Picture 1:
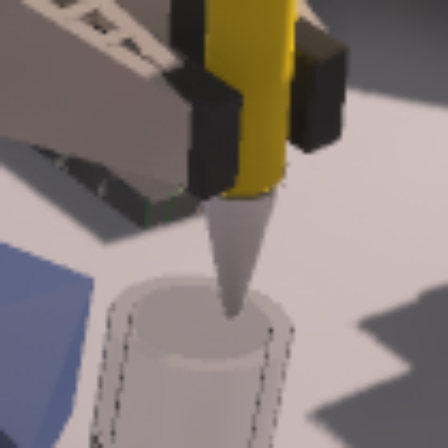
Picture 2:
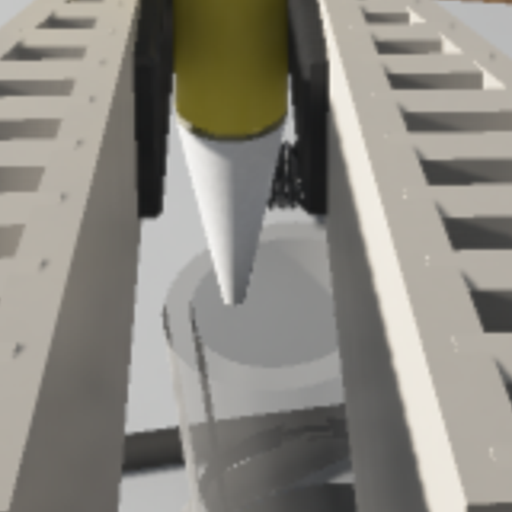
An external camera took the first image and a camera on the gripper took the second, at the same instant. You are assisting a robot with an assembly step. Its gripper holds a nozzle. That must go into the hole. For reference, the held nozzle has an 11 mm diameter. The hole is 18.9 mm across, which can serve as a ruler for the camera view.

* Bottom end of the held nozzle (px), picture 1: (232, 312)
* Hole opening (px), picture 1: (200, 322)
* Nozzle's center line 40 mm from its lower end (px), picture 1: (249, 44)
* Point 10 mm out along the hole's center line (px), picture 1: (211, 255)
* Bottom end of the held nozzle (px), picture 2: (234, 298)
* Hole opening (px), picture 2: (283, 297)
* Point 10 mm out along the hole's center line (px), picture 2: (270, 209)
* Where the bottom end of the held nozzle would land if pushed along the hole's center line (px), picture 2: (234, 300)
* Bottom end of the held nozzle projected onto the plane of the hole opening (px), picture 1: (231, 314)

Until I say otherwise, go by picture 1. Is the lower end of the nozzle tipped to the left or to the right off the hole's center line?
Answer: Right

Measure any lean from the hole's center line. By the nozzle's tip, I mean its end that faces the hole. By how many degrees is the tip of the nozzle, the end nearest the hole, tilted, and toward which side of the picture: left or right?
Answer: 5° to the right

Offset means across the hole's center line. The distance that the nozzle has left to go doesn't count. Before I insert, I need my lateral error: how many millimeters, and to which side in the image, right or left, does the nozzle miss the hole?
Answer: 3.9 mm, right

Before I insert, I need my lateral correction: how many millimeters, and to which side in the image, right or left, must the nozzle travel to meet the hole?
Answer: 3.9 mm, left

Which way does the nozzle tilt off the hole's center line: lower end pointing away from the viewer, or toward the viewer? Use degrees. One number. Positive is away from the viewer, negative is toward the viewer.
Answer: +5

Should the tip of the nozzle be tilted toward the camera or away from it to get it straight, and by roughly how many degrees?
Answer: Toward the camera, 5°

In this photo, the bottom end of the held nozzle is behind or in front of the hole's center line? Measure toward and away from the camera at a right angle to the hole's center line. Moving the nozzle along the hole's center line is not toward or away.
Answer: Behind

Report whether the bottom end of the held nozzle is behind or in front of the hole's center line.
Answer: Behind
